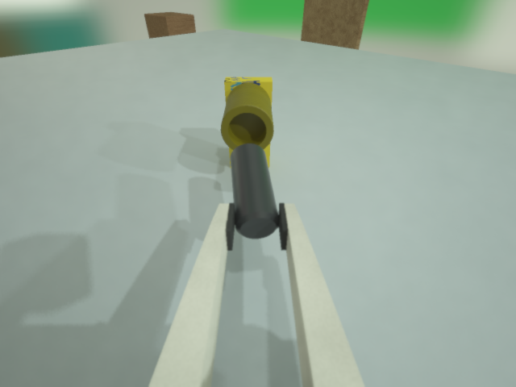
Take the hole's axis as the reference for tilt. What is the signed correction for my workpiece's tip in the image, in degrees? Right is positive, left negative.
7°
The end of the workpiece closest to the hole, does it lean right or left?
It leans left.
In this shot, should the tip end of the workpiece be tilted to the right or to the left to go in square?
It should be tilted to the right.
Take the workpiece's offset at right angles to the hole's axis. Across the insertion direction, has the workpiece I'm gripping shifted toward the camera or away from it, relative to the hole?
It has shifted away from the camera.
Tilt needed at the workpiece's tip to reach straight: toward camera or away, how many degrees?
Away, 9°
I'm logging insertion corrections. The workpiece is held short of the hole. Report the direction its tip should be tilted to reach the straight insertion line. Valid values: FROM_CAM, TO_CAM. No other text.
FROM_CAM
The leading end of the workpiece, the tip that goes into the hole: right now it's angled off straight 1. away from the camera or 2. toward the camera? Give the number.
2
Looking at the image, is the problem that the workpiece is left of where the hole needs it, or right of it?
It's right of it.
